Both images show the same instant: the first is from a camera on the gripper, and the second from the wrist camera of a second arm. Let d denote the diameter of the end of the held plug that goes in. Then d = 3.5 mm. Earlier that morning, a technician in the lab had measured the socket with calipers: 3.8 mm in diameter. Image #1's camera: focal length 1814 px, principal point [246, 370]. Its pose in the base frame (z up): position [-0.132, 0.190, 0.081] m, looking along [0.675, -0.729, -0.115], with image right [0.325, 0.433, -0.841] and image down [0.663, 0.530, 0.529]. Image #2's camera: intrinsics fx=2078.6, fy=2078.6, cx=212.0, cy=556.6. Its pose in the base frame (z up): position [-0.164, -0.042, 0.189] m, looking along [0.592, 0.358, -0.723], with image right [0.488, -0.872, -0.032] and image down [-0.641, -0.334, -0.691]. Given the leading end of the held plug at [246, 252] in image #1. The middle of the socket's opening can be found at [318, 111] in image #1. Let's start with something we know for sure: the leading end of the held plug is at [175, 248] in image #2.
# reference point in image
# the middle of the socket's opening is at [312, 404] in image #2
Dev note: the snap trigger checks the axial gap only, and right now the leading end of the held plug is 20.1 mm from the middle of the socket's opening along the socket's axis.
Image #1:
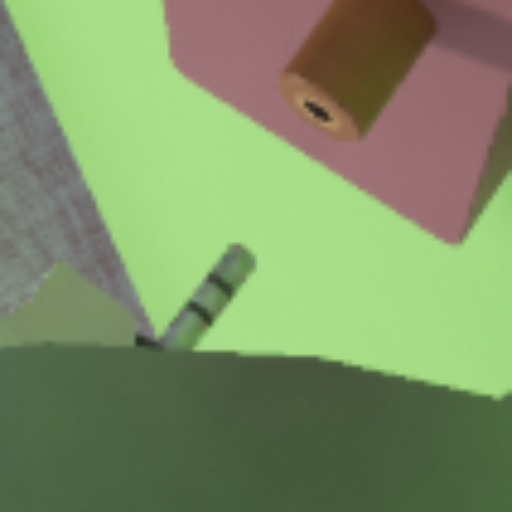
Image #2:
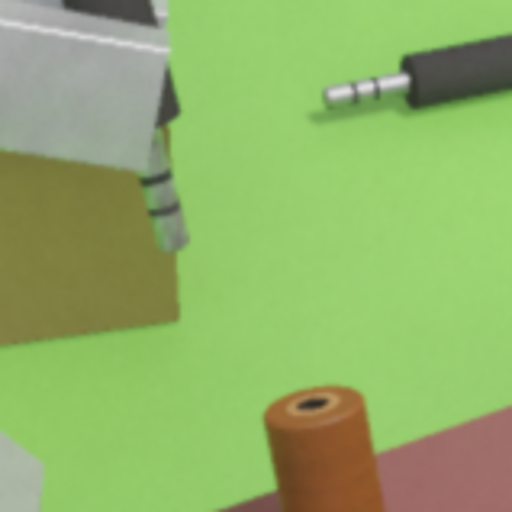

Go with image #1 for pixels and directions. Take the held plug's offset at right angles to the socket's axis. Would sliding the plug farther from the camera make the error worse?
No
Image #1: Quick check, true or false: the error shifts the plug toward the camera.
True
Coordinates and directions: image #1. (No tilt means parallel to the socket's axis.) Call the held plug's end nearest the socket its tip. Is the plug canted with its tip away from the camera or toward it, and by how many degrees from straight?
Tip away from the camera, 4°
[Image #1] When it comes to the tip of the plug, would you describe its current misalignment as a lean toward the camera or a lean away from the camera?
Away
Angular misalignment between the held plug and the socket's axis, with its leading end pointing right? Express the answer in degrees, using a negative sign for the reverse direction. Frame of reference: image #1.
2
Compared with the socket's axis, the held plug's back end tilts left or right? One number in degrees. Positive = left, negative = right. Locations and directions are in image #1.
2
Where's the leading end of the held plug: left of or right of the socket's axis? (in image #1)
Right
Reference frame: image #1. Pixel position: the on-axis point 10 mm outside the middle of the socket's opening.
[267, 184]
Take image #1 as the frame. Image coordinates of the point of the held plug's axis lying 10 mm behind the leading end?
[187, 329]
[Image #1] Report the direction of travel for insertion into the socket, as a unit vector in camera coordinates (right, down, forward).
[0.56, -0.81, 0.19]
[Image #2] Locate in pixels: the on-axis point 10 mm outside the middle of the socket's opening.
[296, 318]
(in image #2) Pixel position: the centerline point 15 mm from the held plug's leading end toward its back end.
[138, 112]
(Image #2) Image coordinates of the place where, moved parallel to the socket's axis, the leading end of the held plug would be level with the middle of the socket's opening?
[213, 423]
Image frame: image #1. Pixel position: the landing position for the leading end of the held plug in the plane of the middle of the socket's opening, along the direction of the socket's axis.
[355, 96]
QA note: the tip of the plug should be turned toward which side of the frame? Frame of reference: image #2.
Left
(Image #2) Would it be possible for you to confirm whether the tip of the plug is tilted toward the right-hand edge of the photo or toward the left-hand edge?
It is tilted toward the right-hand edge.
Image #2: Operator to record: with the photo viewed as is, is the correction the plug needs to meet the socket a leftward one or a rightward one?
Rightward
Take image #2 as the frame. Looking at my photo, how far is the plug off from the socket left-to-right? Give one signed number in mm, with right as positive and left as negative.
-11 mm
